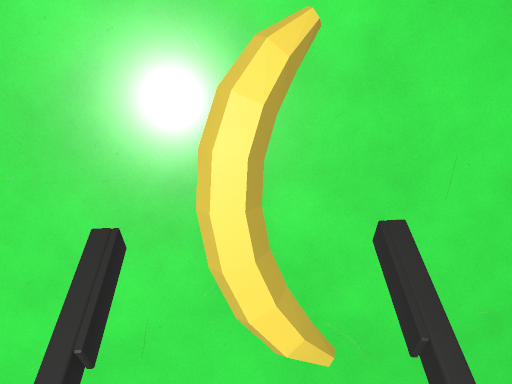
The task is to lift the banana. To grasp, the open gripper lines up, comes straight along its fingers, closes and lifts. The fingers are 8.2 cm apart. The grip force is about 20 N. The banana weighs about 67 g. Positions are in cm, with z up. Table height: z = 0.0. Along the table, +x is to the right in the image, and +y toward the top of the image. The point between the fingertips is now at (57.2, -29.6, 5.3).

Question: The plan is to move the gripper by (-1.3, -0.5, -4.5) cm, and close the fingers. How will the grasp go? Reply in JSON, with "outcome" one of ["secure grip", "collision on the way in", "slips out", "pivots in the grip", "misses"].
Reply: {"outcome": "secure grip"}

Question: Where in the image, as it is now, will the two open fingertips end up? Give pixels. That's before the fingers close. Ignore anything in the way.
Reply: (126, 222) and (311, 217)

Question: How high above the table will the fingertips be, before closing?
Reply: 0.9 cm

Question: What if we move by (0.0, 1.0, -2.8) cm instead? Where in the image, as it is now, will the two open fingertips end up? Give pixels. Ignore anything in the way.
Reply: (144, 195) and (352, 189)

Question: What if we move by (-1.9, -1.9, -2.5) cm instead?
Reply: (98, 268) and (305, 262)
